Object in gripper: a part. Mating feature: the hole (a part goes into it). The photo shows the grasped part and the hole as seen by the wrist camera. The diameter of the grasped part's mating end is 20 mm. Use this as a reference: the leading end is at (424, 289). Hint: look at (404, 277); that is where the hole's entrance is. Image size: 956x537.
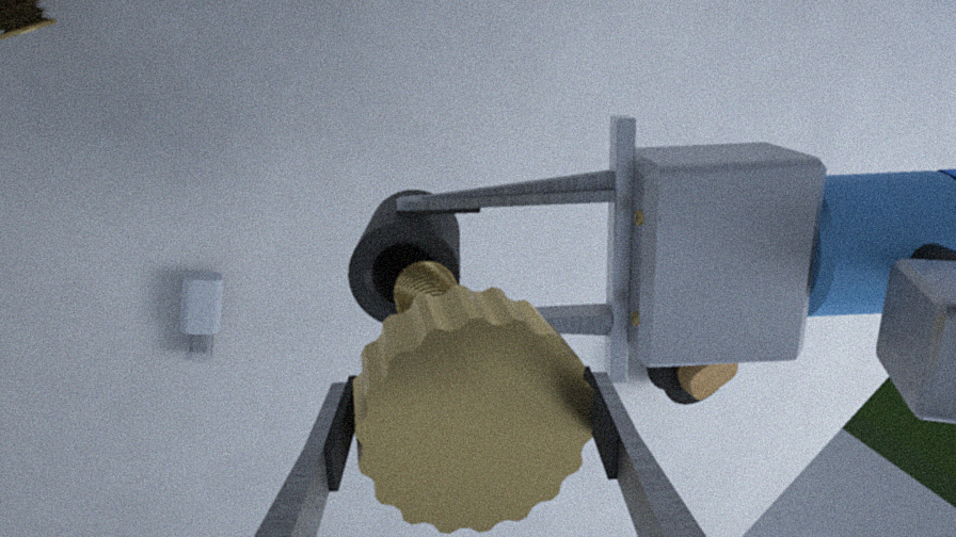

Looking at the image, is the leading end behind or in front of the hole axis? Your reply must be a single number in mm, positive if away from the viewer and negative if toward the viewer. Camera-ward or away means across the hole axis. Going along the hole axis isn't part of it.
0.5
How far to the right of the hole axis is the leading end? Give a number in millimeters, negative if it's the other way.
7.1
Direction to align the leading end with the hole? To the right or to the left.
left
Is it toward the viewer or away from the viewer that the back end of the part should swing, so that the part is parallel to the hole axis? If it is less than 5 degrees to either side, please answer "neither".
neither
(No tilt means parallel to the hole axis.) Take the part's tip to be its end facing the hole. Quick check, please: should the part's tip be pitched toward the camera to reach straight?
Yes
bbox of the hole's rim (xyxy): [370, 245, 437, 307]
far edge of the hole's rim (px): (398, 307)
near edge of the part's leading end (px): (429, 262)
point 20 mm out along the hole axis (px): (398, 299)
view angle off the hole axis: 20 degrees
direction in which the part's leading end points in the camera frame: [-0.21, -0.31, 0.93]
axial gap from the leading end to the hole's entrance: 6.4 mm
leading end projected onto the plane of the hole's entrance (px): (425, 282)
